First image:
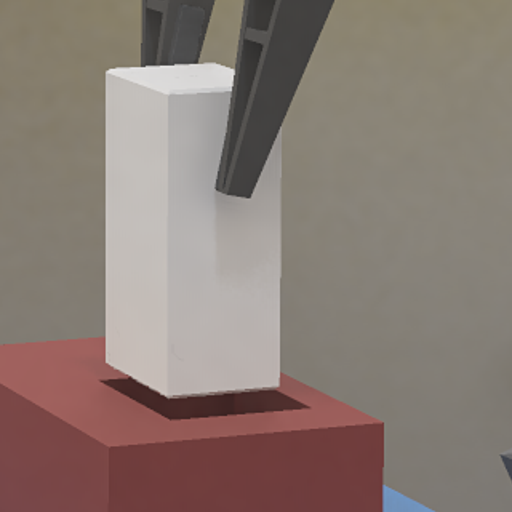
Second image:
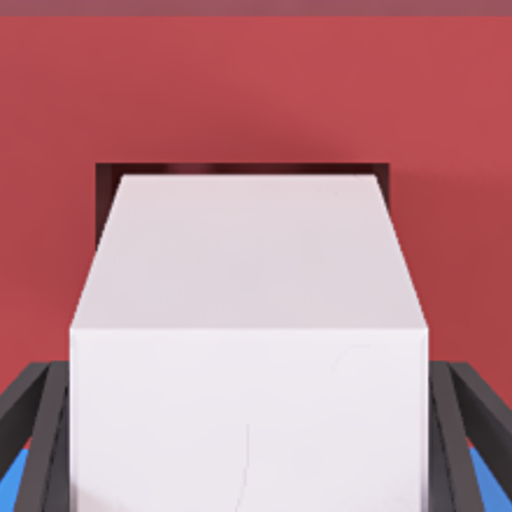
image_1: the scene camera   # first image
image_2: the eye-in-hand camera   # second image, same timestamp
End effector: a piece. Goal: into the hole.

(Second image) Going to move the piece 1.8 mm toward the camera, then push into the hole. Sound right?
Not yet. That move goes the wrong way. Shift the piece 1.8 mm away from the camera. Then slide it straight in.
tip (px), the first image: (191, 377)
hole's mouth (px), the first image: (203, 394)
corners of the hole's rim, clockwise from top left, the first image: (97, 380), (234, 369), (312, 408), (170, 420)
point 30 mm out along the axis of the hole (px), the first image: (205, 206)
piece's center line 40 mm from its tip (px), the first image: (192, 126)
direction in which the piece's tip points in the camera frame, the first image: [-0.01, 0.99, 0.15]
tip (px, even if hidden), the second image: (249, 266)
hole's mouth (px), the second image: (242, 276)
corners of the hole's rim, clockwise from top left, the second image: (95, 162), (389, 162), (389, 389), (96, 390)
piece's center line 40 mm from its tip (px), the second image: (249, 420)
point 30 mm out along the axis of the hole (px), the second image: (243, 385)
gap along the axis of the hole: 2.6 mm
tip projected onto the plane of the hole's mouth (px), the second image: (248, 258)
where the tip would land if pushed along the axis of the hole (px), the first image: (191, 394)
